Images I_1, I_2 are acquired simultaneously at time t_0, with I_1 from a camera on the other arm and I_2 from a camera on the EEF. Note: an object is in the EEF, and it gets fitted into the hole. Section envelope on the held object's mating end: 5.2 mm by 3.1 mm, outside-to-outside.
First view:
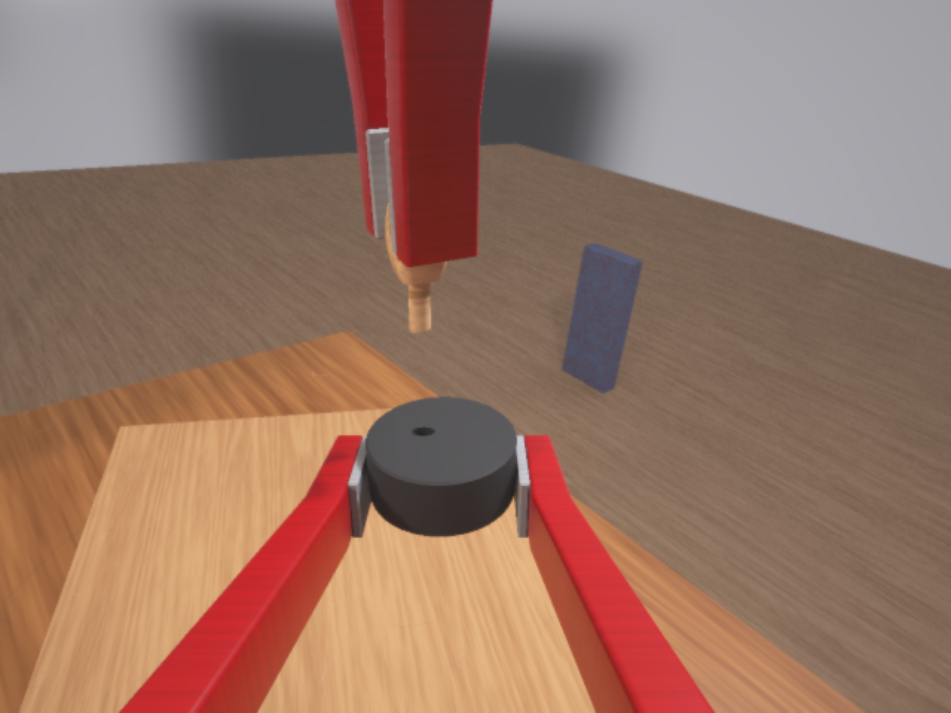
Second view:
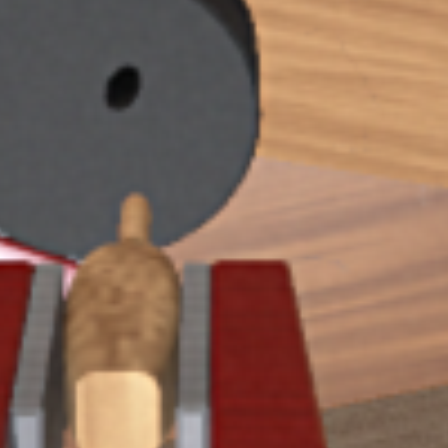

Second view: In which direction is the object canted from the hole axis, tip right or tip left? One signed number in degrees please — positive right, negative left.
0.1
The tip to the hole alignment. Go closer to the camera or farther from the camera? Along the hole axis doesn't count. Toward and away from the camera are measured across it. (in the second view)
closer
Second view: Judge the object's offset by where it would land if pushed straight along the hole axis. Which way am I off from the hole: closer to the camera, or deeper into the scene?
Deeper into the scene.
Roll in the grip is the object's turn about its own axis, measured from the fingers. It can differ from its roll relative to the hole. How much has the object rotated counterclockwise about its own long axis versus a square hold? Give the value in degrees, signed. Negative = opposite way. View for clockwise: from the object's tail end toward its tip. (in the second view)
0.0
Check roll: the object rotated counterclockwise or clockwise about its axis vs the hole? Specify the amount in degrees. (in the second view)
23.2° counterclockwise
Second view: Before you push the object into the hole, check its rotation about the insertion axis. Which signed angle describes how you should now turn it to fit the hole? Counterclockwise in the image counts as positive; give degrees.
-23.2°
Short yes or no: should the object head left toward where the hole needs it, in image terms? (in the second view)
Yes
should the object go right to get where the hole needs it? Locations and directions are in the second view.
no
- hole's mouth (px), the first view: (423, 431)
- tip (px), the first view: (420, 329)
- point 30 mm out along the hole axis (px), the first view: (418, 323)
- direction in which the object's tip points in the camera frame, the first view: [-0.02, 0.88, 0.47]
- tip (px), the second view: (136, 215)
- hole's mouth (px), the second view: (122, 88)
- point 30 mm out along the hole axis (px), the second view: (107, 218)
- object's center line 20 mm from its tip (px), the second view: (126, 326)
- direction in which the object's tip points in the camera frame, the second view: [-0.02, -0.39, 0.92]
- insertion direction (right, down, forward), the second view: [-0.02, -0.38, 0.92]
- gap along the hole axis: 27 mm
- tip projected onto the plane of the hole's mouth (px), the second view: (146, 98)
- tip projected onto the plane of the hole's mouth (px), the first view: (424, 424)
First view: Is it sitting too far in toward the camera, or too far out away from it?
Too far out away from it
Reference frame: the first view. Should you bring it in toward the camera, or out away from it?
In toward the camera
